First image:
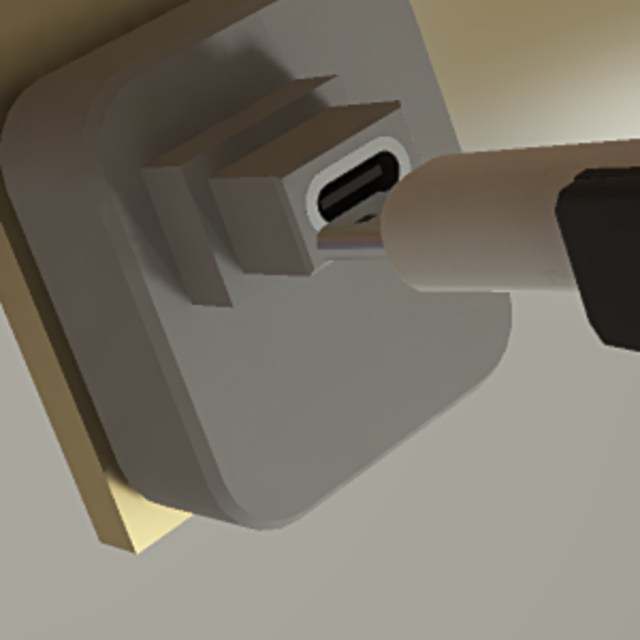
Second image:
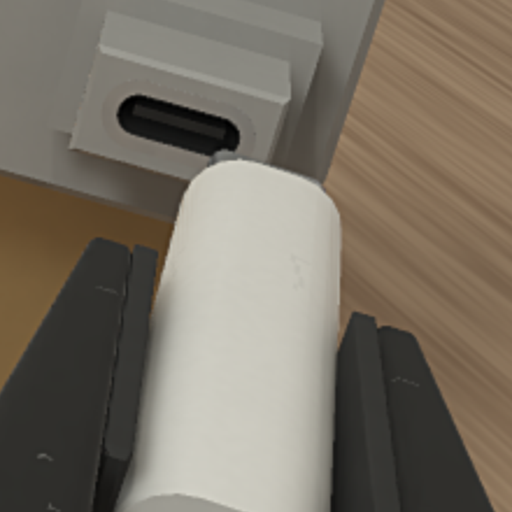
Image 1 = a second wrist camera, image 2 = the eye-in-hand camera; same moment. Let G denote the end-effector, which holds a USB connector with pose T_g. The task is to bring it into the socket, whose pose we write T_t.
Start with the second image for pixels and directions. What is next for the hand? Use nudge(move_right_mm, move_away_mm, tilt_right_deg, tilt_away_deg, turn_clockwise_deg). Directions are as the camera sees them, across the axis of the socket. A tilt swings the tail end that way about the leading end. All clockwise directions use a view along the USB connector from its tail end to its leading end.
nudge(-6.3, -1.3, 4, 1, -2)
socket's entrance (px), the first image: [358, 186]
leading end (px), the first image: [353, 225]
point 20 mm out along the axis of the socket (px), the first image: [578, 180]
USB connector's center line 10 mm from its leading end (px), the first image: [466, 221]
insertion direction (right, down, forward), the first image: [-0.47, 0.00, 0.88]
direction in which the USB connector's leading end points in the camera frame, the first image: [-0.52, 0.03, 0.85]
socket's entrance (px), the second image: [178, 126]
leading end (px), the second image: [266, 179]
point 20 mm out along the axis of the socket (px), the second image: [163, 252]
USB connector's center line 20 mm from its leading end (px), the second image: [246, 317]
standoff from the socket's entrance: 5.4 mm
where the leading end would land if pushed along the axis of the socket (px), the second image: [266, 148]
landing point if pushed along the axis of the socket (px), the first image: [301, 225]
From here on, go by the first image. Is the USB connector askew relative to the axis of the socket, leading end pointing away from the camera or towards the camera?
towards
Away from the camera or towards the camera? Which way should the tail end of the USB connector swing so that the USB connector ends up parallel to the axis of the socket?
towards
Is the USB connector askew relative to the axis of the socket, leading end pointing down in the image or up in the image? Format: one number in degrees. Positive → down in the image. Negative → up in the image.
2
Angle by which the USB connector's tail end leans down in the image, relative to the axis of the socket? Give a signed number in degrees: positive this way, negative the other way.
-2
